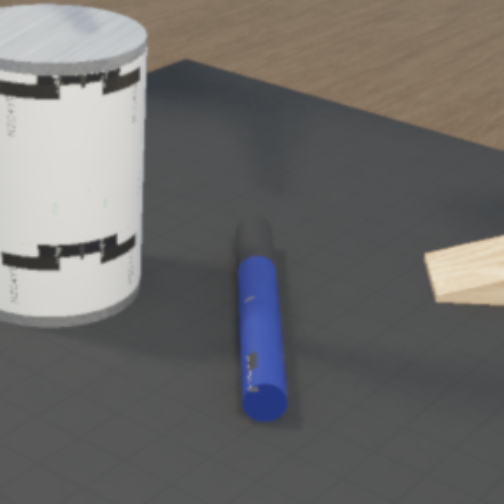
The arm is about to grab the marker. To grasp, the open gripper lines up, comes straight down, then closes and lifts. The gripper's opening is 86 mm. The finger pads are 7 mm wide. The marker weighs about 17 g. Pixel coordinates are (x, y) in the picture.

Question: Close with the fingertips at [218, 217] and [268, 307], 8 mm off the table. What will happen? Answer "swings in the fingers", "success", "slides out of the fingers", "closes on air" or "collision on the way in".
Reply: collision on the way in
